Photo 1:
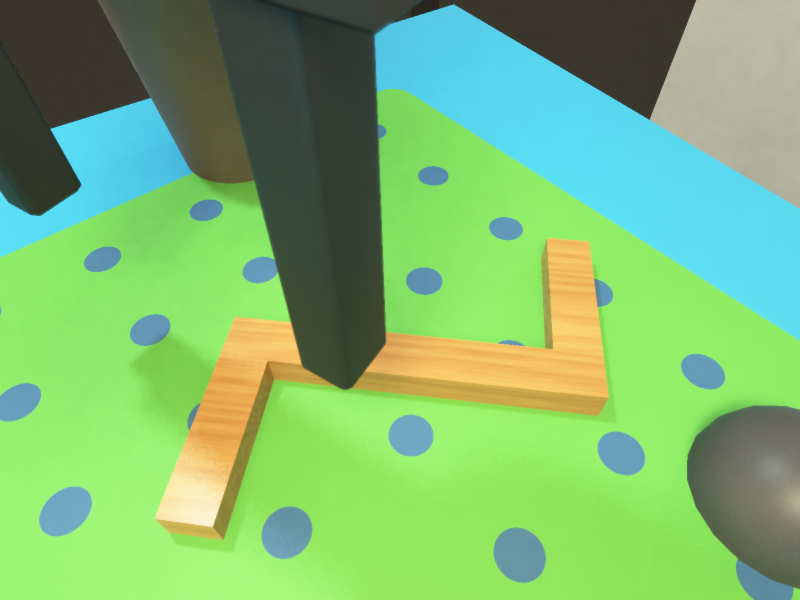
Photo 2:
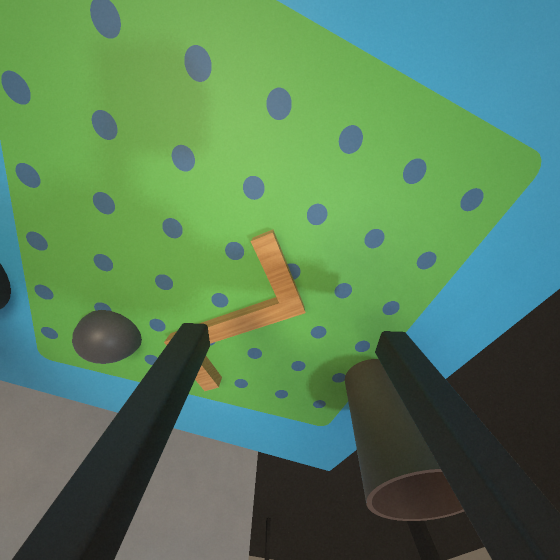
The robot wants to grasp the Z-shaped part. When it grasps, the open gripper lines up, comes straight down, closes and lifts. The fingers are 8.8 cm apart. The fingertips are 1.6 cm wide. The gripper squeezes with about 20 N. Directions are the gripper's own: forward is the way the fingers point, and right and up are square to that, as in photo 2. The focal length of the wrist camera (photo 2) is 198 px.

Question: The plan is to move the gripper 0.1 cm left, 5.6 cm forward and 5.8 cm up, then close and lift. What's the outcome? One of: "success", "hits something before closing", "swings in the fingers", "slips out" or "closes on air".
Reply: closes on air

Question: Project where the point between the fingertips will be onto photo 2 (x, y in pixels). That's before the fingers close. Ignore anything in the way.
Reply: (294, 210)

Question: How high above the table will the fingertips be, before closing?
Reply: 0.6 cm

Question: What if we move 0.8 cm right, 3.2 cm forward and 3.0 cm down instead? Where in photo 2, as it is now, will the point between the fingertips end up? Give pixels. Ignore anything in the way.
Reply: (298, 339)

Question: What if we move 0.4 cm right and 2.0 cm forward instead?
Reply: (298, 314)

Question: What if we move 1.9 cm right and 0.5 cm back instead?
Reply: (330, 345)

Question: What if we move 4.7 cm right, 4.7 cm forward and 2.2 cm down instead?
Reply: (346, 320)
